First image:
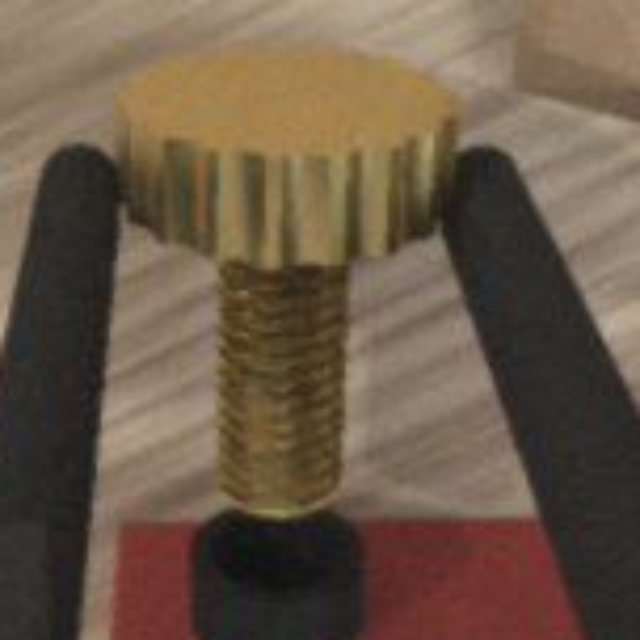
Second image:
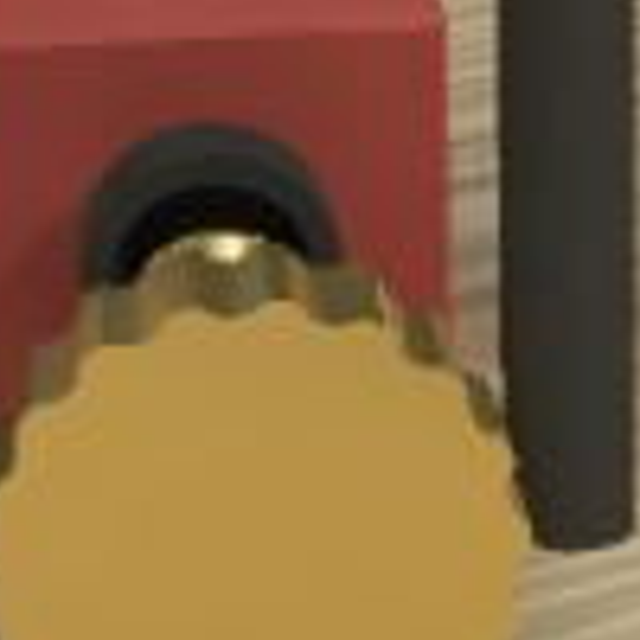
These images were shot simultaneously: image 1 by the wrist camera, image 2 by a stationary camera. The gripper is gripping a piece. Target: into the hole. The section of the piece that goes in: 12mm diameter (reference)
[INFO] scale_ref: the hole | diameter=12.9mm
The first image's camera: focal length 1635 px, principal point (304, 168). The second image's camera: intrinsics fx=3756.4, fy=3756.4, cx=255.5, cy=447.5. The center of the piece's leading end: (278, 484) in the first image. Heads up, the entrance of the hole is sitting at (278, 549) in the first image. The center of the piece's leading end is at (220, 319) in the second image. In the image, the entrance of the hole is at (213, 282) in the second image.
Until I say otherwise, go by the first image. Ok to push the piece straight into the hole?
Yes. It's lined up and straight, so guide it straight in.
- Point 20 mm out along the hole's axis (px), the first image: (283, 361)
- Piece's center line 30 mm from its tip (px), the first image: (286, 185)
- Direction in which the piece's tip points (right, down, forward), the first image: [-0.03, 0.93, 0.37]
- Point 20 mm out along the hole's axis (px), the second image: (228, 393)
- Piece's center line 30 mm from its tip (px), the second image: (246, 504)
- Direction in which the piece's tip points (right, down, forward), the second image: [-0.06, -0.36, 0.93]
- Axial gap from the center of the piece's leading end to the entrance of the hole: 7.2 mm
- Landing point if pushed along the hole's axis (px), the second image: (215, 281)
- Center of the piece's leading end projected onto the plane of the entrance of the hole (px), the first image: (277, 549)
